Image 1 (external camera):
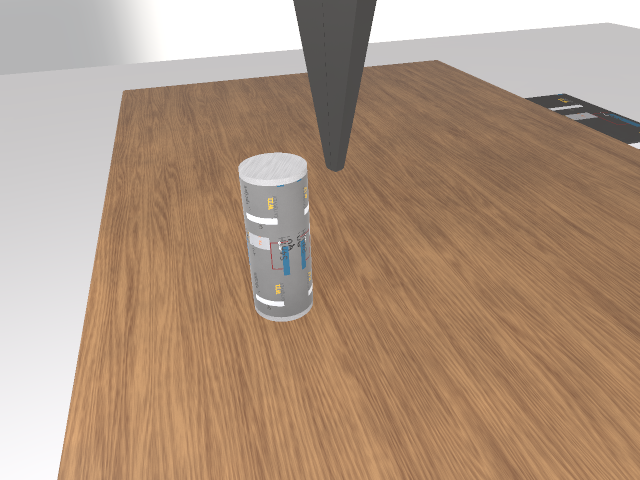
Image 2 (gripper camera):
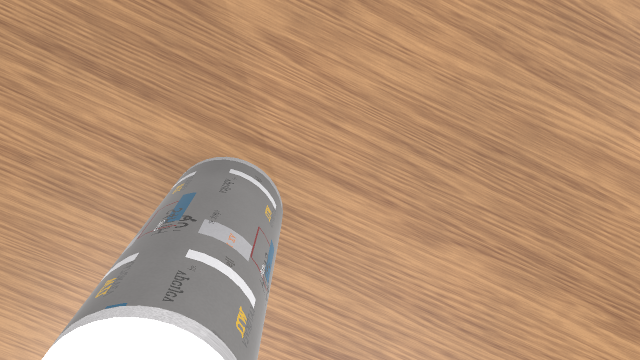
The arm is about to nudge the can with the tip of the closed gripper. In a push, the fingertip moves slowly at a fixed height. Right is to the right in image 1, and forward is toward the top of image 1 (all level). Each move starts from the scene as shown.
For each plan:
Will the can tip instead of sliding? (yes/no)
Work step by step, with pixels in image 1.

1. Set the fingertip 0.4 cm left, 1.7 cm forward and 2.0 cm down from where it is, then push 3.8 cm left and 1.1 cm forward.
Center of mass: [278, 239]
Path: [329, 185] to [280, 180]
The push is 12.1 cm up, and the edge of the base is 2.6 cm past the center of mass.
Tipping takes table friction over about 0.2, and most tables have more.
Answer: yes

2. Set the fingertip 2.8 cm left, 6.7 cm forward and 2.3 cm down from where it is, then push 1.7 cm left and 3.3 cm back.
Center of mass: [278, 239]
Path: [300, 164] to [277, 181]
The push is 11.9 cm up, and the edge of the base is 2.6 cm past the center of mass.
Tipping takes table friction over about 0.2, and most tables have more.
Answer: yes
